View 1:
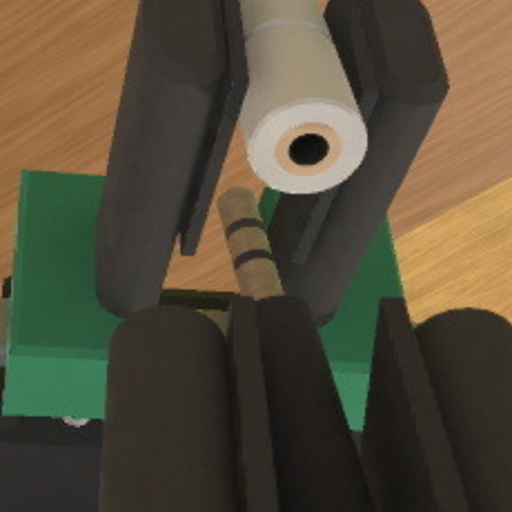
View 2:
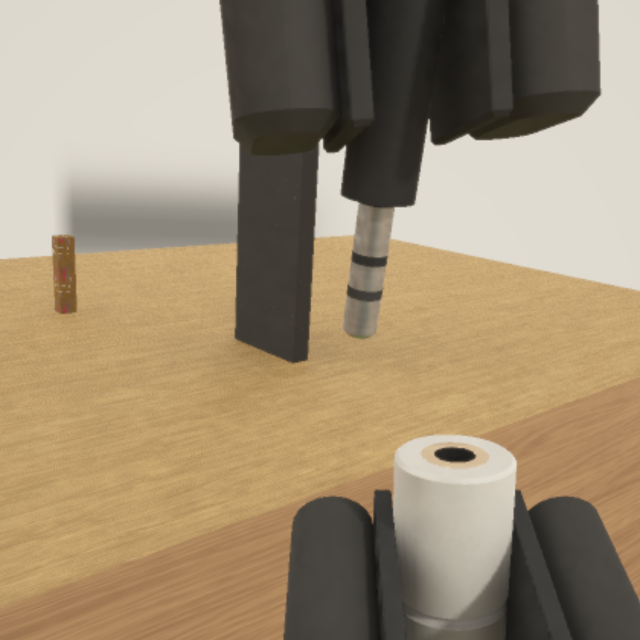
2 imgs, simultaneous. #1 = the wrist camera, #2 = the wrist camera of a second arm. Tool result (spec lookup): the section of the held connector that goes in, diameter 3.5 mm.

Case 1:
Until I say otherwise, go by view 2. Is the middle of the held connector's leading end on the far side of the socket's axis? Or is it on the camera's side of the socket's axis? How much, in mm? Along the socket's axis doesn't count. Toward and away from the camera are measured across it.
2 mm to the far side

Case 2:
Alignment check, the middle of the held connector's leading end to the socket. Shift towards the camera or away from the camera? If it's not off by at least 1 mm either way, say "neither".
Towards

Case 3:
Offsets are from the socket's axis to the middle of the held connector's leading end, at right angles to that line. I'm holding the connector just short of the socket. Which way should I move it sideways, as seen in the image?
Right.

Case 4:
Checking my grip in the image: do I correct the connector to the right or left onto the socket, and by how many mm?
Right, 10 mm

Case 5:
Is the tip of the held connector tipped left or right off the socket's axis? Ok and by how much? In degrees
8 degrees left

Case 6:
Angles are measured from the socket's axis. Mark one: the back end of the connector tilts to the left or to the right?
right

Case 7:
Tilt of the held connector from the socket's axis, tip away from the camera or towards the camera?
Away
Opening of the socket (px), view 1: (308, 149)
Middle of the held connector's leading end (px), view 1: (234, 195)
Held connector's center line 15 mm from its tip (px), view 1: (273, 332)
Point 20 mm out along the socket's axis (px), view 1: (349, 286)
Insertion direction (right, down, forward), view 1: [-0.06, -0.56, 0.83]
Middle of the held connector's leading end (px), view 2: (358, 334)
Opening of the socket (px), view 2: (454, 455)
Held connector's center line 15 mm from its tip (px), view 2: (379, 187)
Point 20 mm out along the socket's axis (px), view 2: (463, 260)
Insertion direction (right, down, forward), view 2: [0.00, 0.97, 0.25]
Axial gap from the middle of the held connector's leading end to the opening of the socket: 12 mm
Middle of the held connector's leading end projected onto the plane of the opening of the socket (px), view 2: (357, 444)
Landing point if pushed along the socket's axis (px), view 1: (219, 119)
